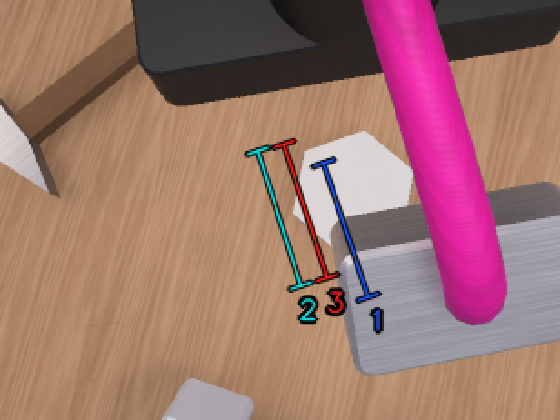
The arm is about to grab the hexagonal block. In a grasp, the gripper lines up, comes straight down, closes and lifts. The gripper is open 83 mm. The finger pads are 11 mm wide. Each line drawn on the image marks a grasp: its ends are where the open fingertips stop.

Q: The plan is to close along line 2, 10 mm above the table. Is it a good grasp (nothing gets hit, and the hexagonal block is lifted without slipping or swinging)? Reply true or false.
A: false
